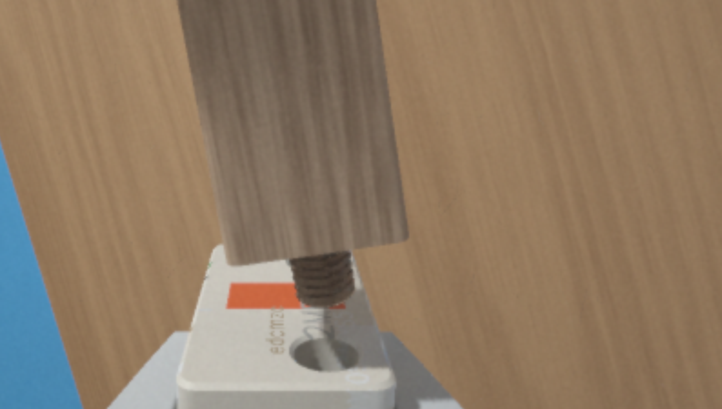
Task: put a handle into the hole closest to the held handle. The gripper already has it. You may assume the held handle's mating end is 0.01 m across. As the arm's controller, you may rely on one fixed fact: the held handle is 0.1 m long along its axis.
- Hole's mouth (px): (326, 351)
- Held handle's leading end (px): (325, 292)
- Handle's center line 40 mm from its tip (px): (285, 47)
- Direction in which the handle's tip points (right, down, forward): [0.17, 0.93, 0.32]
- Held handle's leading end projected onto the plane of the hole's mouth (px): (324, 345)

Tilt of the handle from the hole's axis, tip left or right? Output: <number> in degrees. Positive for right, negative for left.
9

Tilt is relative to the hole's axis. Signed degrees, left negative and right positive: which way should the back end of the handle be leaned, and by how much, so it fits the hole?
+9°

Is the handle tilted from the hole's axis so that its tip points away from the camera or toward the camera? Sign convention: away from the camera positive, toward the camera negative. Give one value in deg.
7

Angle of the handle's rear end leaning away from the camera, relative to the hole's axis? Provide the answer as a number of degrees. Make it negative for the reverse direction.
-7

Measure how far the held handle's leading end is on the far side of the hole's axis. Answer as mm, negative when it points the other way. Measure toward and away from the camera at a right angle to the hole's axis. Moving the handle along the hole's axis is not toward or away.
1.6
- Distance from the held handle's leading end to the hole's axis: 1.7 mm
